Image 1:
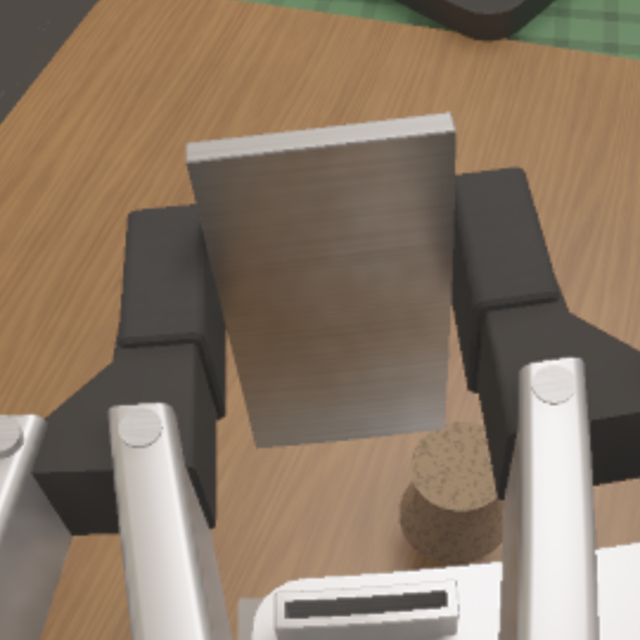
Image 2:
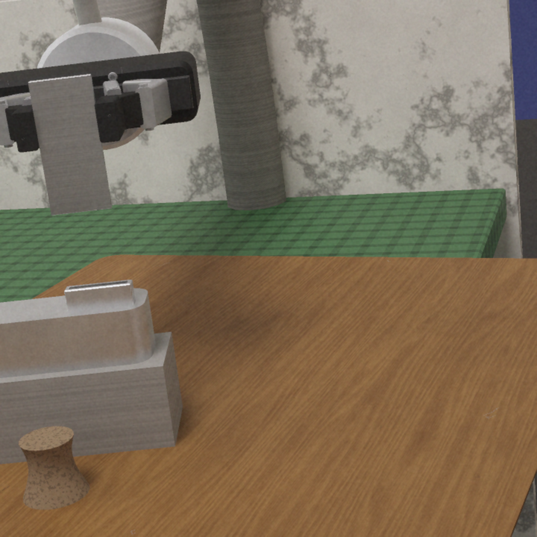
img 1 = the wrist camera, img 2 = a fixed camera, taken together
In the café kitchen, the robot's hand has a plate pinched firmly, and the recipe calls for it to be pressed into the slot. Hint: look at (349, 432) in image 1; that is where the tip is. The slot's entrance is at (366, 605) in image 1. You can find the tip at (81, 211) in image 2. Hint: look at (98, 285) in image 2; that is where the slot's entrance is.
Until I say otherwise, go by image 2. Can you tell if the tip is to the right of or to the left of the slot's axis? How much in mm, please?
left, 2 mm
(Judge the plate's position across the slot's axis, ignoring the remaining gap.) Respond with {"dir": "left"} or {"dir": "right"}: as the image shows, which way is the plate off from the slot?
{"dir": "left"}
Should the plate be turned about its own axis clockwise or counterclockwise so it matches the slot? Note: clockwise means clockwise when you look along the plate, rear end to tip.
clockwise
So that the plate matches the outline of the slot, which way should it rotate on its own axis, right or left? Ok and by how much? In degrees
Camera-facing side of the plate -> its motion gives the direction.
left, 2 degrees
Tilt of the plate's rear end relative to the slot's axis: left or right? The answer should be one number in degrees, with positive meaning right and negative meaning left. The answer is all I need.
0
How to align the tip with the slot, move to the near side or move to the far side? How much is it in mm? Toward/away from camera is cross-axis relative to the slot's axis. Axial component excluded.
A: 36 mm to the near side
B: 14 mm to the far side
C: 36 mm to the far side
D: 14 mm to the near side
B
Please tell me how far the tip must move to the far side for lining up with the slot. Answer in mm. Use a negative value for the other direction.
14
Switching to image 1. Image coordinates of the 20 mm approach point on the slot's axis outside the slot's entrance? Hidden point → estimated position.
(363, 567)
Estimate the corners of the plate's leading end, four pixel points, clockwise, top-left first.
(255, 432), (441, 412), (444, 429), (256, 449)
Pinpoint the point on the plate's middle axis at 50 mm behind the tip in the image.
(329, 228)
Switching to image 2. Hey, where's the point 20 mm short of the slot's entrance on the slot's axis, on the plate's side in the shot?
(92, 247)
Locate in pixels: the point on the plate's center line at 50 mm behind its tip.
(64, 110)
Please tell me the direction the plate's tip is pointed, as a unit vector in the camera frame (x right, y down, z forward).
[0.11, 0.95, 0.29]
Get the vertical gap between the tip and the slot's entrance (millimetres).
43 mm
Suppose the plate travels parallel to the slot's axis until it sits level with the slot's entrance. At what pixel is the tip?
(95, 293)
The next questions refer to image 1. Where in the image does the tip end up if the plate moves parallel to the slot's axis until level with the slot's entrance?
(358, 537)
